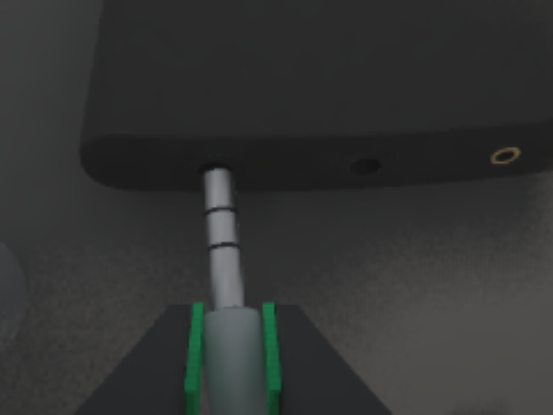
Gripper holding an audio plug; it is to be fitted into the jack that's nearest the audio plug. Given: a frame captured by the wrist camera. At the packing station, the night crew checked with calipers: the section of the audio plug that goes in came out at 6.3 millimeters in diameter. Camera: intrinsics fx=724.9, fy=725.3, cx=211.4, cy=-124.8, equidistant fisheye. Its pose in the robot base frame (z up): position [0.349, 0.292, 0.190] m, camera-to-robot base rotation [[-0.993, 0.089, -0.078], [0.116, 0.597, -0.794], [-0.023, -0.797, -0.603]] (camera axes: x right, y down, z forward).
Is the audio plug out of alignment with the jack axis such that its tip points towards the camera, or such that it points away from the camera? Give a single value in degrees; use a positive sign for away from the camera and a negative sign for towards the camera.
0
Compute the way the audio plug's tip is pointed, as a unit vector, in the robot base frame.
[-0.04, -1.00, 0.00]
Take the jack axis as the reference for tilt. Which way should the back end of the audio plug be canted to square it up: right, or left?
It should be canted left.
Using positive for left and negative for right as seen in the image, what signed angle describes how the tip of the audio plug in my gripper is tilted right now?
5°
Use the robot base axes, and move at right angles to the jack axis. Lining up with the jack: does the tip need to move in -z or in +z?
-z
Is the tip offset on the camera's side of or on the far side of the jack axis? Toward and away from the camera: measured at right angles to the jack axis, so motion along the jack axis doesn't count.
camera's side
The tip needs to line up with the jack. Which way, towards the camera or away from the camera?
away
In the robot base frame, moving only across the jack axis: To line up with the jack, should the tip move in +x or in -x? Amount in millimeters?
1 mm +x
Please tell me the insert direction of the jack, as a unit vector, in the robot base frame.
[-0.13, -0.99, 0.00]
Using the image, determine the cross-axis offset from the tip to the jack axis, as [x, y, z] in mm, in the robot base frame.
[0.5, -0.1, -3.9]
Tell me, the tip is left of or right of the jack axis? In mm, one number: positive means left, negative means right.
0
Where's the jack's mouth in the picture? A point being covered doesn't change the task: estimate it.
[215, 170]
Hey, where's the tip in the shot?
[217, 173]
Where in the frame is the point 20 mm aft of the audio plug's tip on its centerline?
[225, 266]
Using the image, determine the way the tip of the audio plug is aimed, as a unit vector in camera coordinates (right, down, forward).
[-0.07, -0.60, 0.80]
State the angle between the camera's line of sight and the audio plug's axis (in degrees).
60
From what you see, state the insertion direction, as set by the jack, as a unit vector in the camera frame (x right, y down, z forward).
[0.02, -0.60, 0.80]
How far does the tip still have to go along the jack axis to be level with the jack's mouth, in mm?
3 mm
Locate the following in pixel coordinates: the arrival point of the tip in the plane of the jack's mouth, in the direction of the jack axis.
[217, 160]
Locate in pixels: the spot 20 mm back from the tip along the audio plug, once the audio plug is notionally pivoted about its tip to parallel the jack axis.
[215, 266]
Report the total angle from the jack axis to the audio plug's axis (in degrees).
5
